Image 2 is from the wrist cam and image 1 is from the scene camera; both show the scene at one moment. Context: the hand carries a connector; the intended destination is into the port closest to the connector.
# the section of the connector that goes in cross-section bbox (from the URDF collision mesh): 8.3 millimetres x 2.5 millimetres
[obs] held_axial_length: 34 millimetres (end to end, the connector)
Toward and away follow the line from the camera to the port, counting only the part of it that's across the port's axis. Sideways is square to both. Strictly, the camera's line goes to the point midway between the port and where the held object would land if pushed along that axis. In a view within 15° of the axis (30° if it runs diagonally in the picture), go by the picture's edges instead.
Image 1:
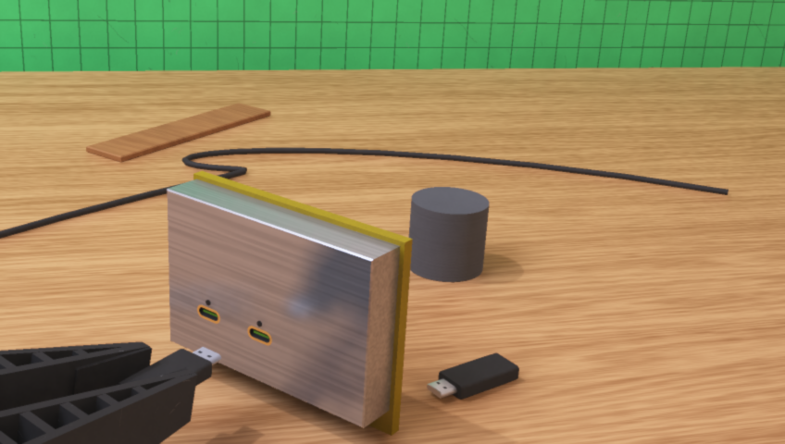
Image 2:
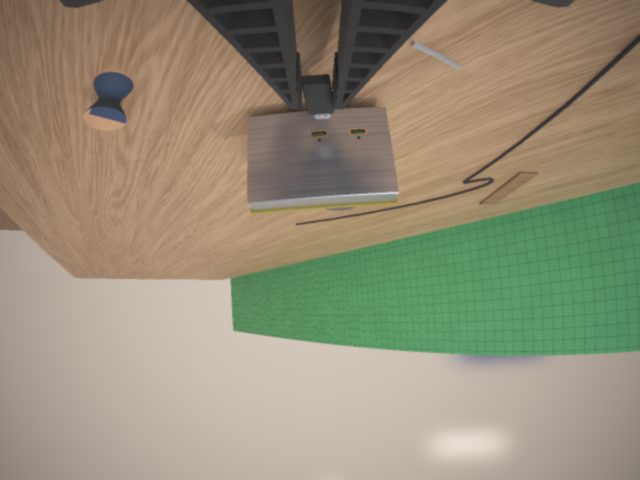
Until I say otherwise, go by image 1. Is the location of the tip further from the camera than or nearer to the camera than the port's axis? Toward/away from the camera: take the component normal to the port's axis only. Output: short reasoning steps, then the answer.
Image 1: tip at (211, 353), port at (259, 335)
Image 2: tip at (322, 116), port at (319, 133)
Let g be the gap along the axis, d the offset away from image 1's camera, and s the offset downward in image 1
s ≈ -1.9 mm
In image 1 it looks 15.8 mm out along the axis: 0.75 g + 0.66 d = 15.8
In image 2 it looks 2.8 mm across the axis (right is positive): 0.79 d - 0.61 s = 2.8
Solving: g = 19.2 mm, d = 2.1 mm
So: Further
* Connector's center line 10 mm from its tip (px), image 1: (189, 366)
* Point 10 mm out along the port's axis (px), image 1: (238, 346)
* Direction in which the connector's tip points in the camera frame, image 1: [0.52, -0.28, 0.81]
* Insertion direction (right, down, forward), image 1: [0.58, -0.27, 0.77]
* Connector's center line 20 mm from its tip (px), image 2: (318, 96)
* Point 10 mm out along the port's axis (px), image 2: (318, 125)
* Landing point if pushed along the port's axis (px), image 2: (323, 133)
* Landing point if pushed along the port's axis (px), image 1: (253, 332)
